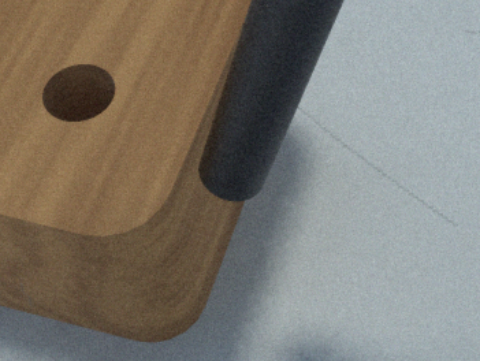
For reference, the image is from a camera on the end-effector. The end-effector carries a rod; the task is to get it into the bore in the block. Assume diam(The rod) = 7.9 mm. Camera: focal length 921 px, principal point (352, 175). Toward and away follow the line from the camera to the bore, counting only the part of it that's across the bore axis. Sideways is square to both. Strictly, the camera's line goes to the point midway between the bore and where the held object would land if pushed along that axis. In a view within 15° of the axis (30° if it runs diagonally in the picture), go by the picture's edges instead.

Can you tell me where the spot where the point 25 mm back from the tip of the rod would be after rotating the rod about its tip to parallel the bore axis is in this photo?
(204, 30)

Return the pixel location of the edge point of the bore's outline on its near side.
(86, 120)

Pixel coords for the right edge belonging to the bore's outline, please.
(114, 82)

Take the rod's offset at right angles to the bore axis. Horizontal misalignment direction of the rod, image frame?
right

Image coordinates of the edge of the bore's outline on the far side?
(71, 65)

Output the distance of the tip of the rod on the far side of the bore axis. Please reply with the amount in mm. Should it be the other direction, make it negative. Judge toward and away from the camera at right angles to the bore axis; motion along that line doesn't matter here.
-20

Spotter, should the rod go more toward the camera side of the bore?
No

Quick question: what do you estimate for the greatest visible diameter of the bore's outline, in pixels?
74 px

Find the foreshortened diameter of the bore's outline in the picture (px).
56 px

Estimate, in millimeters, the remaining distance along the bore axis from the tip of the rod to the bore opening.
3 mm

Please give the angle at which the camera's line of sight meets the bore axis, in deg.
39.7°

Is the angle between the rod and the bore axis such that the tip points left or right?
Left

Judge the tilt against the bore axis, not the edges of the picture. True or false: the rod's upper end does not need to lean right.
true

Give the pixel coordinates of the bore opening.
(78, 92)

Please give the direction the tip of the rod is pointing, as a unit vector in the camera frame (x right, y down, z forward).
[-0.30, 0.53, 0.79]

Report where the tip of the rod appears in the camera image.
(232, 172)

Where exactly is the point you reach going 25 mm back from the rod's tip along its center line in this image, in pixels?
(285, 31)

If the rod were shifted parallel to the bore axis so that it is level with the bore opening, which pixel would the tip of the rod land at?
(234, 183)
